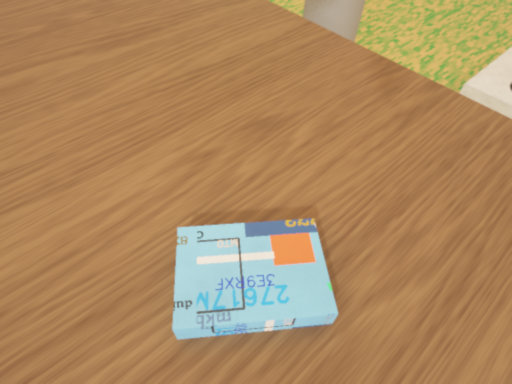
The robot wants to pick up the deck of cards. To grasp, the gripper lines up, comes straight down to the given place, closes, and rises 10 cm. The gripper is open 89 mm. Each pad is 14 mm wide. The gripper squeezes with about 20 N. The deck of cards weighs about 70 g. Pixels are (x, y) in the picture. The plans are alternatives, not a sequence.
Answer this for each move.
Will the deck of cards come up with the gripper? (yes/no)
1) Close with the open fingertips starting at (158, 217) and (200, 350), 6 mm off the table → no
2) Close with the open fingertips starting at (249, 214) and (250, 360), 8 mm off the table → yes
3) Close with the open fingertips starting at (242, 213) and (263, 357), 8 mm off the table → yes
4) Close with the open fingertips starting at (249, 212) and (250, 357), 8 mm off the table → yes
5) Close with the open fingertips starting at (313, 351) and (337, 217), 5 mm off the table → no
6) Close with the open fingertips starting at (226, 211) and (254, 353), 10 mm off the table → yes
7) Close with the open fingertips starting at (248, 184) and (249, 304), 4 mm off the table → no
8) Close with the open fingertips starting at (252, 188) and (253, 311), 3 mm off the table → no
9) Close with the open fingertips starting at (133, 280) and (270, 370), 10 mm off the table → no
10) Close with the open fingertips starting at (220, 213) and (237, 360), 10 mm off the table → yes
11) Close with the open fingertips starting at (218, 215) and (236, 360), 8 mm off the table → yes
